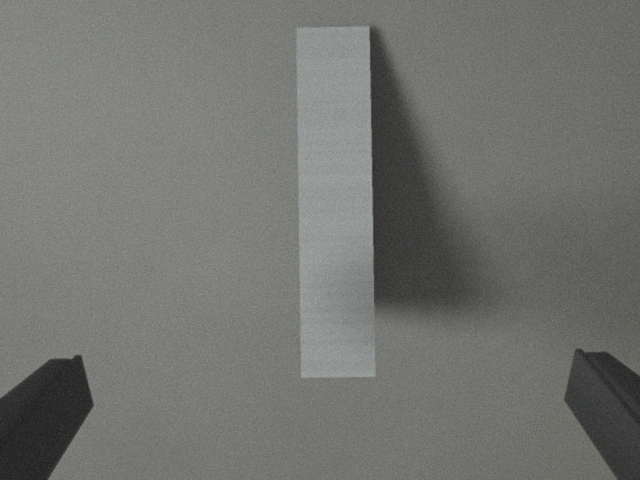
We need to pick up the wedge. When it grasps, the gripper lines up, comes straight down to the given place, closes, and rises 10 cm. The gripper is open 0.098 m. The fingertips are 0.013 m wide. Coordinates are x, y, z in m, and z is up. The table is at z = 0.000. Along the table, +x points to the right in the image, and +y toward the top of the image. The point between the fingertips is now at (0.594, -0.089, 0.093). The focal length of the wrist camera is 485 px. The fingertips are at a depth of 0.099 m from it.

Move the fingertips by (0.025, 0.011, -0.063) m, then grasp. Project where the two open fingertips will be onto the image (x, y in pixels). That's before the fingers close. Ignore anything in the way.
(249, 222) and (560, 217)

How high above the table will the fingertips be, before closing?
0.030 m

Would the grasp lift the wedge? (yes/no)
no

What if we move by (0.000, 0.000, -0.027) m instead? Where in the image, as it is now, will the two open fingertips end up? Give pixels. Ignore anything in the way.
(134, 312) and (519, 307)

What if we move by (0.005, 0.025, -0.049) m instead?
(166, 192) and (521, 186)

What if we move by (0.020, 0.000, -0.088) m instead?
(246, 226) and (510, 222)

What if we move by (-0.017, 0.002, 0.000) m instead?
(5, 371) and (488, 365)

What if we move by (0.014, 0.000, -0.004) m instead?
(164, 367) and (627, 361)

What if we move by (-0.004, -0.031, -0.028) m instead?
(136, 404) and (484, 400)
